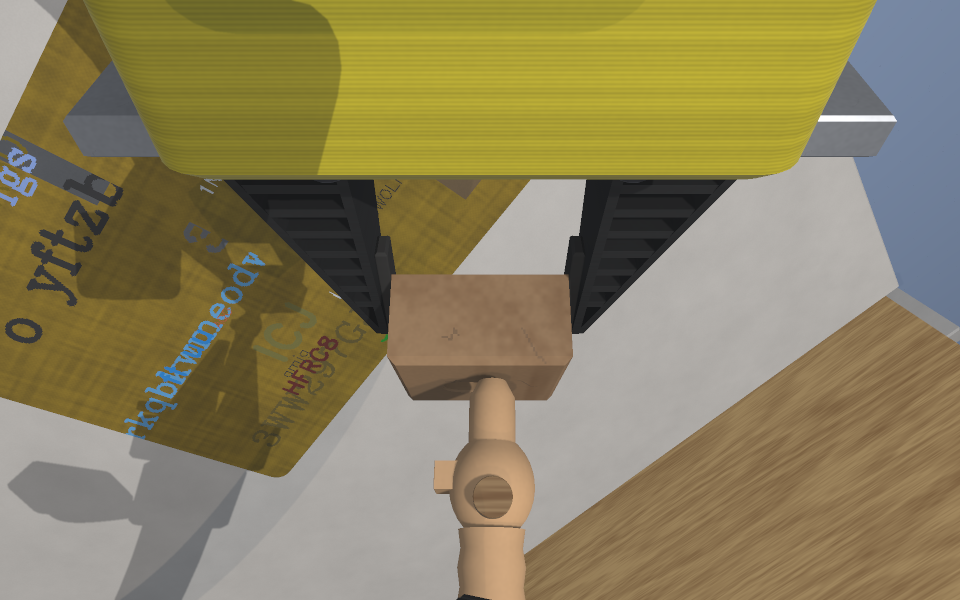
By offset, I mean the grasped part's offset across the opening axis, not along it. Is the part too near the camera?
Yes
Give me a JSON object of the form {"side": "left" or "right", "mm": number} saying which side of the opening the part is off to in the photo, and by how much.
{"side": "right", "mm": 4.9}
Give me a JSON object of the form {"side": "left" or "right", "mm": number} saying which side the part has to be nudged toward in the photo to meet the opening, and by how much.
{"side": "left", "mm": 4.9}
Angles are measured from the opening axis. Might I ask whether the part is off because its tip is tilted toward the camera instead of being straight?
No
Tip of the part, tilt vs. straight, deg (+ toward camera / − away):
-4°
